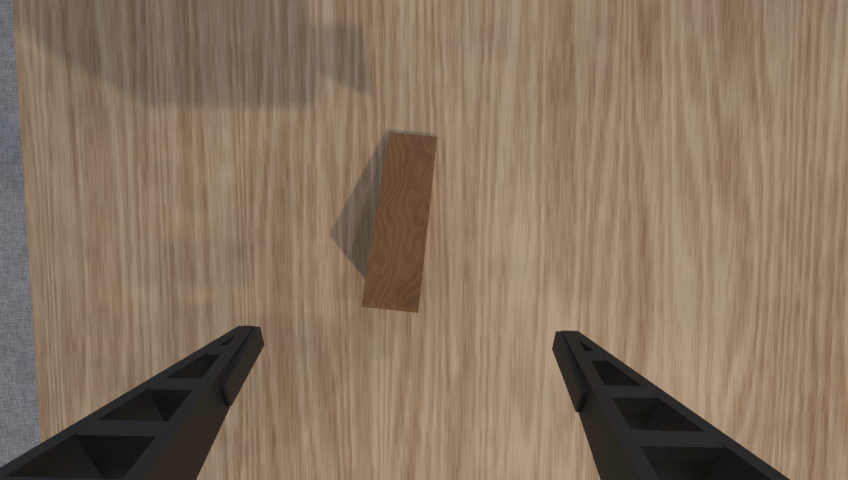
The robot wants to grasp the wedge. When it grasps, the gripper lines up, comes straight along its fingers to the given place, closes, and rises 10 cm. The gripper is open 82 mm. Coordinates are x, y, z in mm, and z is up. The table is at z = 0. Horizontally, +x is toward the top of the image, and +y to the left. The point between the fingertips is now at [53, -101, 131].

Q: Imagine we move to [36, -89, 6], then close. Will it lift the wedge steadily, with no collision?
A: No

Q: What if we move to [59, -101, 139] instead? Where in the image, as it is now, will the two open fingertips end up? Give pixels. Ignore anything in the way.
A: [248, 323] and [564, 327]

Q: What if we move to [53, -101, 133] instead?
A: [259, 337] and [555, 341]

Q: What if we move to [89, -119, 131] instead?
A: [323, 208] and [623, 211]

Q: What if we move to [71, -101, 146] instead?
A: [232, 281] and [575, 286]

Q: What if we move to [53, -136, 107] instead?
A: [392, 315] and [634, 318]

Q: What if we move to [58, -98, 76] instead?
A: [310, 285] and [505, 288]

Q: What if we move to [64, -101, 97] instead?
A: [302, 279] and [526, 281]
